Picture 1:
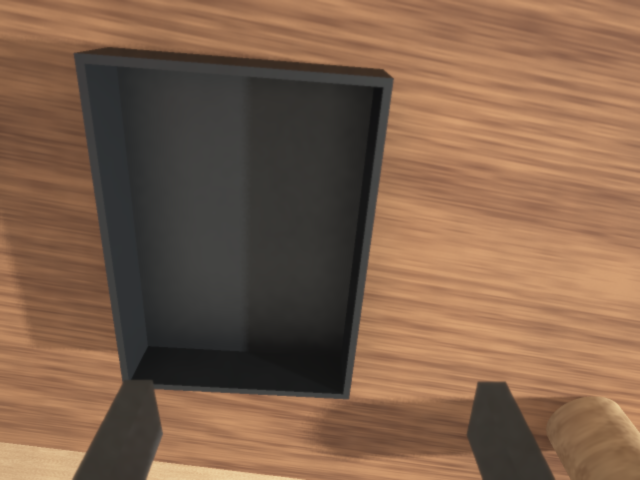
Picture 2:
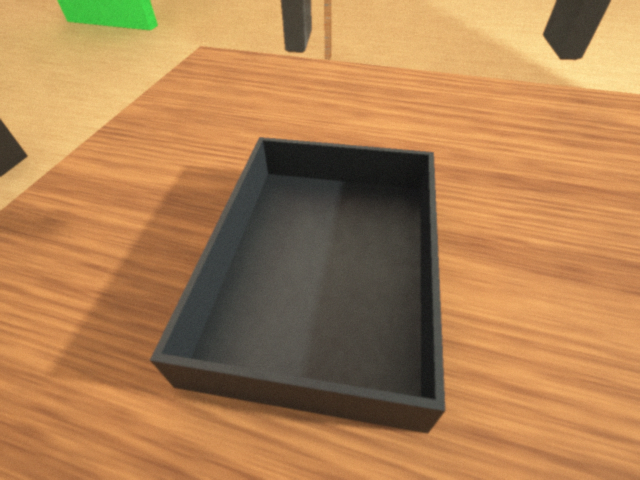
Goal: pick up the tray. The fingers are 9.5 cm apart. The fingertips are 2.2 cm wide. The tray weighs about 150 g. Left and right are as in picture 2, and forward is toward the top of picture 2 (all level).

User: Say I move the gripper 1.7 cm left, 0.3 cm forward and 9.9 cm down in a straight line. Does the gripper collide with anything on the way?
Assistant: No.
